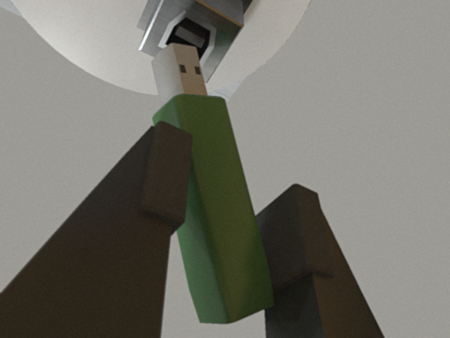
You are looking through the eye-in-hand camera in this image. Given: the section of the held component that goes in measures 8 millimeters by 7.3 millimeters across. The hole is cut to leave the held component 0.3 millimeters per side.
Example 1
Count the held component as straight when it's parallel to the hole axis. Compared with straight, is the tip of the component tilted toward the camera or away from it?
The tip is tilted 29° toward the camera.

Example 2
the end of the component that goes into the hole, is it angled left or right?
left

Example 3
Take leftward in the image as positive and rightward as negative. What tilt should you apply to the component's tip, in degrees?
-20°

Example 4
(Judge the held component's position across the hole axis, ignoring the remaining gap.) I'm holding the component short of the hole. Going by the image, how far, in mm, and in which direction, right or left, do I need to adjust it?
2.6 mm, right

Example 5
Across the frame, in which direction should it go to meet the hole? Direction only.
right
